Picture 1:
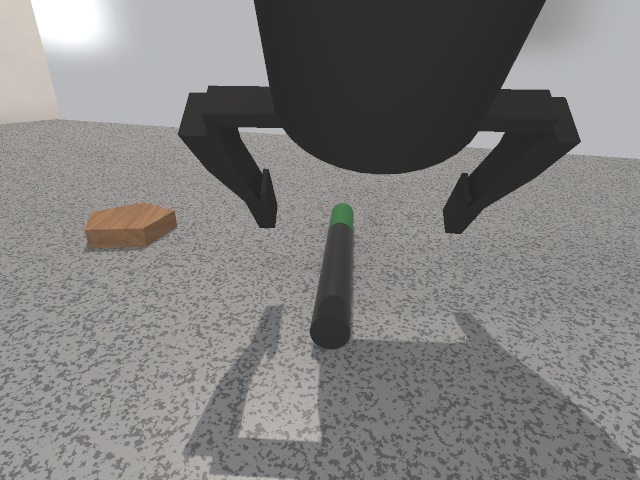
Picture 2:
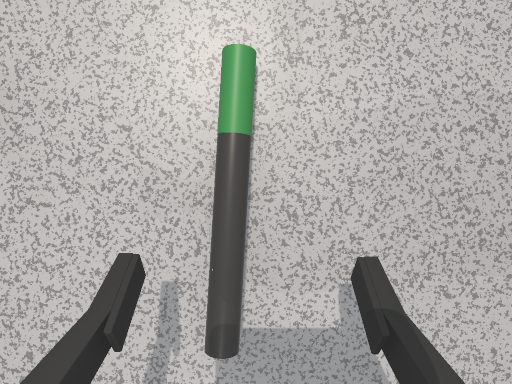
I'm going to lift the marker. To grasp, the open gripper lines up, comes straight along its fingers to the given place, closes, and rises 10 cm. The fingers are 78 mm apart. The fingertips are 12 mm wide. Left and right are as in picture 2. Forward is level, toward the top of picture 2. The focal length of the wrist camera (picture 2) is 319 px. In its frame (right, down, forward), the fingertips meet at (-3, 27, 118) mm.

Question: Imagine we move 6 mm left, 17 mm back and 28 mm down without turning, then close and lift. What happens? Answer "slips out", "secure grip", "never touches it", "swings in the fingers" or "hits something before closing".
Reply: secure grip
